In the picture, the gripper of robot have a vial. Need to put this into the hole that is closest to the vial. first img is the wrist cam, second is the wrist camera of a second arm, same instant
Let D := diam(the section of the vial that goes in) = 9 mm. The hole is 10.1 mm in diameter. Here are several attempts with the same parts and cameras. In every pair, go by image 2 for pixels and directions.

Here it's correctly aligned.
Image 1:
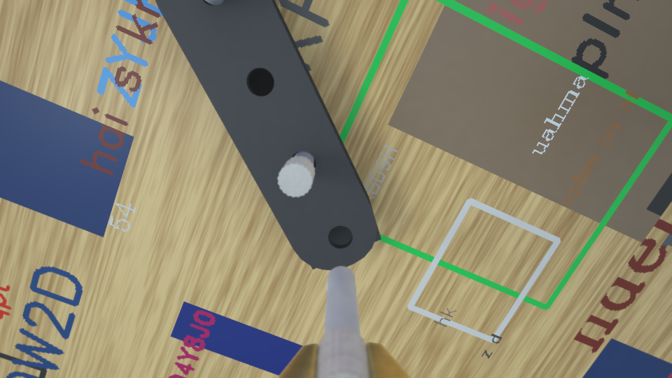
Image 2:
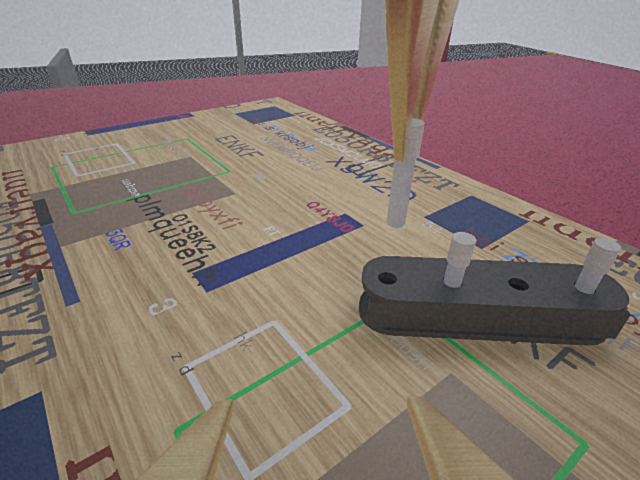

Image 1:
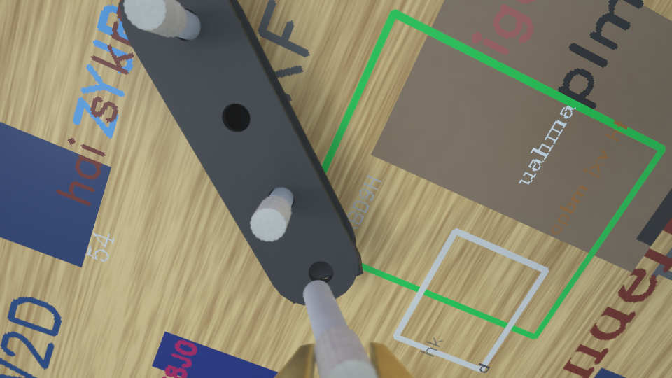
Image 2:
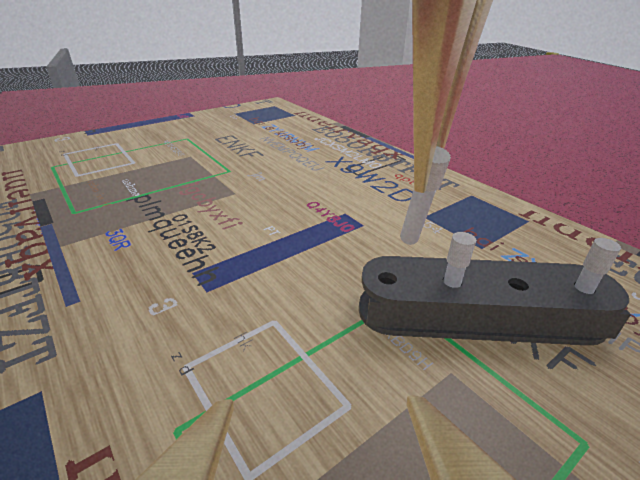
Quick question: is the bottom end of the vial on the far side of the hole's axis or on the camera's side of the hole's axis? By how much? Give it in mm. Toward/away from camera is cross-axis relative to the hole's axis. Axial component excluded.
1.8 mm to the camera's side
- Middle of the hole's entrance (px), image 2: (387, 278)
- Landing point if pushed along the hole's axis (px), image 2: (401, 282)
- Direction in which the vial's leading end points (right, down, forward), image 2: [-0.05, 0.66, 0.75]

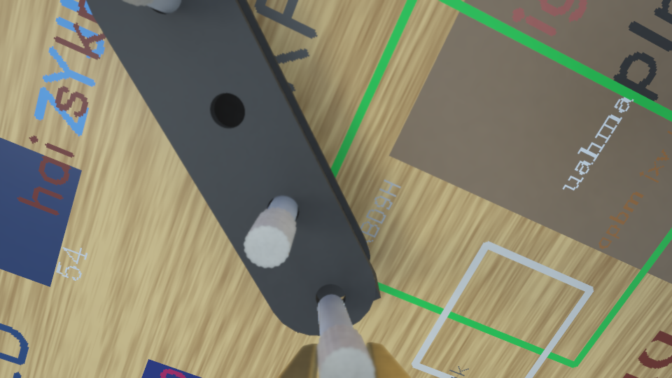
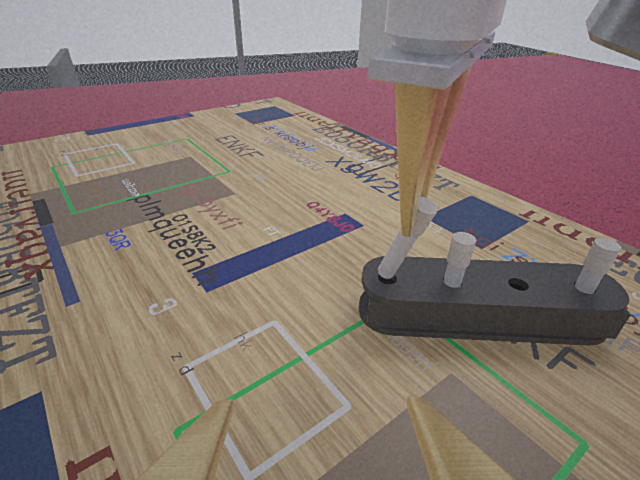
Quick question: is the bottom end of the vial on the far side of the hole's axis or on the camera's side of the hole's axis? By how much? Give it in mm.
0.2 mm to the far side
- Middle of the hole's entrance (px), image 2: (387, 278)
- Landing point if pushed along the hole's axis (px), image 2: (384, 277)
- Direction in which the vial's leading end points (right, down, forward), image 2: [-0.24, 0.66, 0.72]

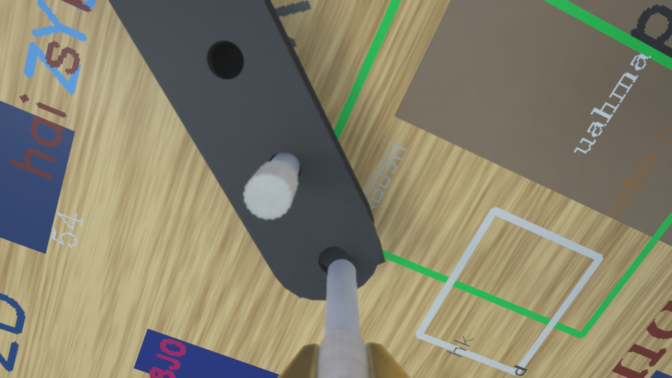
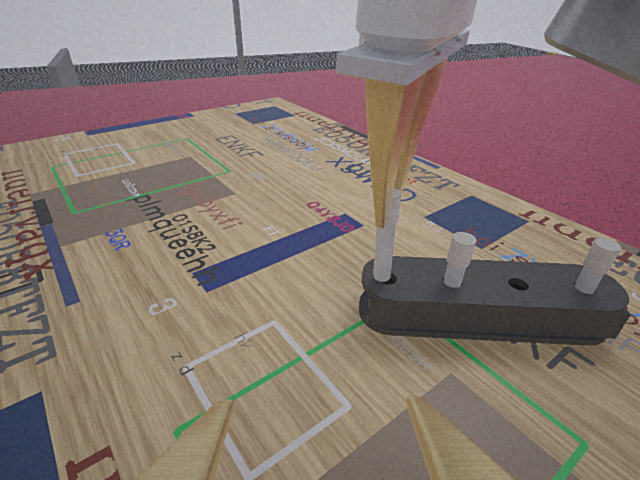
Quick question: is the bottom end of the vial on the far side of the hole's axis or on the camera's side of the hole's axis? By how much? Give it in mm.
1.8 mm to the camera's side
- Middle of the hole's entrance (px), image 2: (387, 278)
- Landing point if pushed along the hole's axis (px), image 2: (381, 279)
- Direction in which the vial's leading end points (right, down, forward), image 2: [0.02, 0.84, 0.55]
